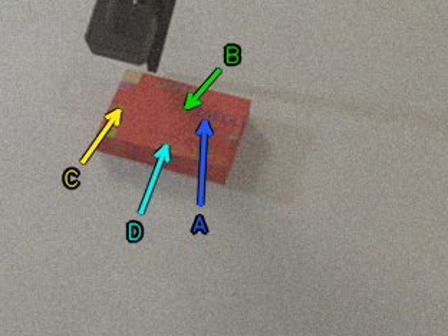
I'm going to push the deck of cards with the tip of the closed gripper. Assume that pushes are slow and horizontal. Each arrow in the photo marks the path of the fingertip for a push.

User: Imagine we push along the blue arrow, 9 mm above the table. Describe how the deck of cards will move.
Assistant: It slides, and turns counterclockwise by about 30° (seen from above).
